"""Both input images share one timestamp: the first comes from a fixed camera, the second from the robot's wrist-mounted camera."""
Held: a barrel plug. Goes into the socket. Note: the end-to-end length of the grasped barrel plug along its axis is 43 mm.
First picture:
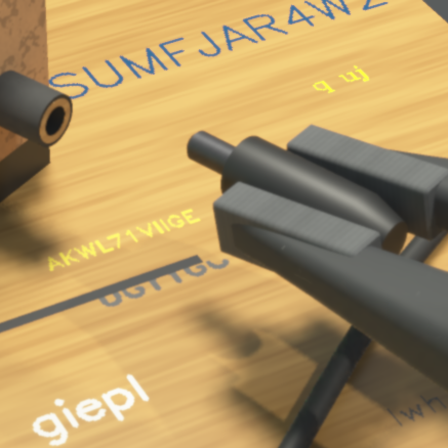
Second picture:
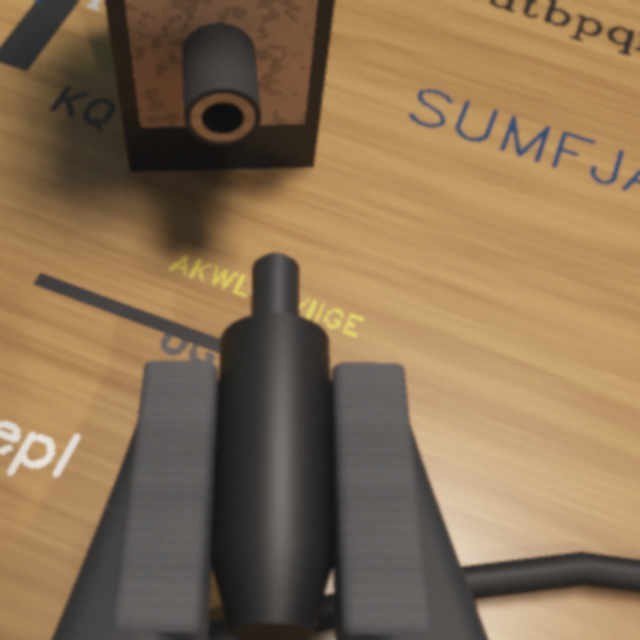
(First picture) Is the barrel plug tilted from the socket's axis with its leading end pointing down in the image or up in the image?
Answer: Up
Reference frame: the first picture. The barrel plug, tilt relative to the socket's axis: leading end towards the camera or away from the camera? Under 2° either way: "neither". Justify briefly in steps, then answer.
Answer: Leading end at (193,143)
30 mm back along its center line: (332,212)
If it were straight, that would be at (340,209)
The difference has a component of 5.8 px towards the camera
At about 2.27 px/mm, that's 5.8 / 2.27 = 2.6 mm
Its tail end leans asin(2.6 / 30) = 5° that way, so its leading end points away from the camera
Answer: Away
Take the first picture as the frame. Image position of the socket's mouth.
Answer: (55,120)
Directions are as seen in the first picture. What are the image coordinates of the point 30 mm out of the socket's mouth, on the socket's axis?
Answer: (192,184)
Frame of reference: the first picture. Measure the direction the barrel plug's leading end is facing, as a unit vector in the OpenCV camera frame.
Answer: [-0.77, -0.42, 0.49]
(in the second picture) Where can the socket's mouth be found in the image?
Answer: (222,118)
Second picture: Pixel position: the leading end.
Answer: (275,262)
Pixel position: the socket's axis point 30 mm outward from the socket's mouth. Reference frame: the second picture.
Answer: (235,308)
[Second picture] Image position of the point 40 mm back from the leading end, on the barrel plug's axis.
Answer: (271,606)
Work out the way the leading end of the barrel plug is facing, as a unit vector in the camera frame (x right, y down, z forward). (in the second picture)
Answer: [0.01, -0.88, 0.48]
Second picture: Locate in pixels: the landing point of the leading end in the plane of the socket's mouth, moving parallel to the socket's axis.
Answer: (260,92)
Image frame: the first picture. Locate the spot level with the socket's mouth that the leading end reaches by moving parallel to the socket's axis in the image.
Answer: (71,88)
